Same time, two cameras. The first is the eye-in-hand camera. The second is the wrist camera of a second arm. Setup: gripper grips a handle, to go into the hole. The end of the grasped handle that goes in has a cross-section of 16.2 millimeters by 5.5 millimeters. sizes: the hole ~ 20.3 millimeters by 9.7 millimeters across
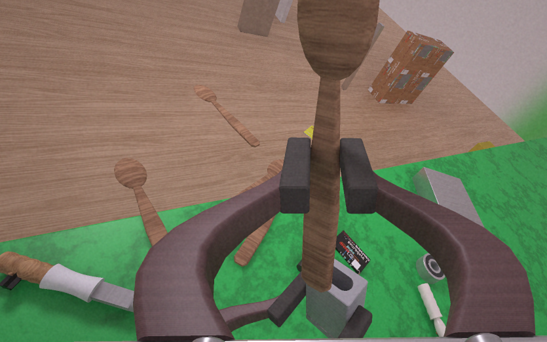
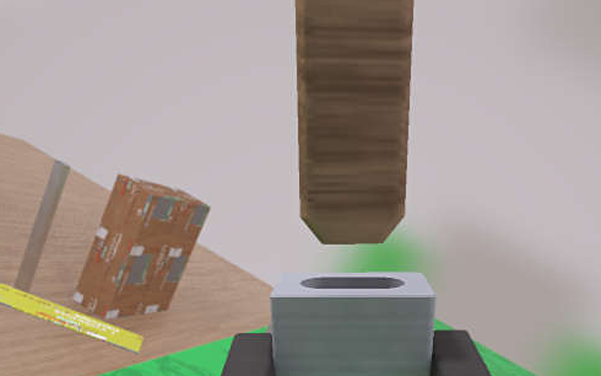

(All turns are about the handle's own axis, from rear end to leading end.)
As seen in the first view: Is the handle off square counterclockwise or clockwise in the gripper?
Clockwise
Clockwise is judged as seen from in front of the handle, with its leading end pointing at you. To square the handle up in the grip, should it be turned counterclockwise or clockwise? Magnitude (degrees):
Clockwise, 31.4 degrees
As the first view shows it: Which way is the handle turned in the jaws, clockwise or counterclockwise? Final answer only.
Clockwise
